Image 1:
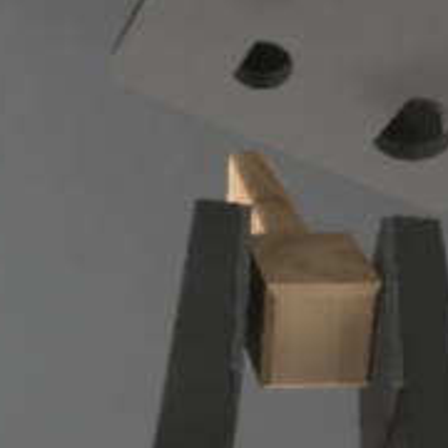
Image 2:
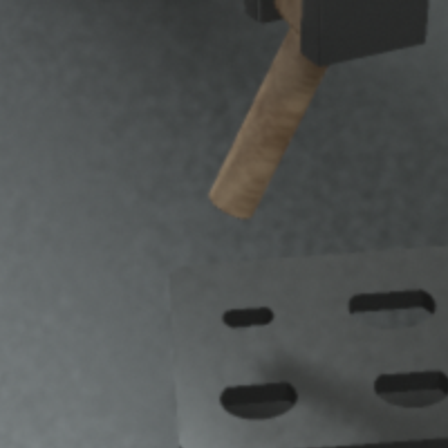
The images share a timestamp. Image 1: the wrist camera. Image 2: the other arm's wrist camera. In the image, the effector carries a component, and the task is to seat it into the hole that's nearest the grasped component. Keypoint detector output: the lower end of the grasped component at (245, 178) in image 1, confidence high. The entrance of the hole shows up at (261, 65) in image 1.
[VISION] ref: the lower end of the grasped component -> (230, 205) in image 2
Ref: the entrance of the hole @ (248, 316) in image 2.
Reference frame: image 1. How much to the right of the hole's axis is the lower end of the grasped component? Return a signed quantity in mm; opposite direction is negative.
-1.0
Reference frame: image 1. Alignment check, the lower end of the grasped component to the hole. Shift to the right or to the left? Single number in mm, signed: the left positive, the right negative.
-1.0
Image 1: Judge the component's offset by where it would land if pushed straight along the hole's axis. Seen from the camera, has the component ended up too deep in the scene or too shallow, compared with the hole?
Too deep
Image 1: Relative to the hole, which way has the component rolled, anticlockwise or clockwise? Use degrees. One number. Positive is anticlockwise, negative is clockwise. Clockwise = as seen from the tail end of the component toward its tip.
23.1
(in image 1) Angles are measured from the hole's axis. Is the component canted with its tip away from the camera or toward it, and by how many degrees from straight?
Tip away from the camera, 26.0°
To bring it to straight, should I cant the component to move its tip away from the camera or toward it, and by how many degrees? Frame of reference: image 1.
Tip toward the camera, 26.0°
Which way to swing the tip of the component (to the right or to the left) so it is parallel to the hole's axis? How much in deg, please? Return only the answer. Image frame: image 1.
10.9 degrees right
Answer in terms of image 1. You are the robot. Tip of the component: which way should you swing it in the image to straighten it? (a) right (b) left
a
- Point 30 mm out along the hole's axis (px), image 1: (251, 195)
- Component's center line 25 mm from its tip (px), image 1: (276, 242)
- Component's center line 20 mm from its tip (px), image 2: (276, 113)
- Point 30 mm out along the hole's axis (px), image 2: (240, 179)
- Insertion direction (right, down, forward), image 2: [0.04, 0.74, 0.67]
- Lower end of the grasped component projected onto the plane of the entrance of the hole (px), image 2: (237, 317)
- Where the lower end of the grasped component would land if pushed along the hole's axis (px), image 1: (254, 74)
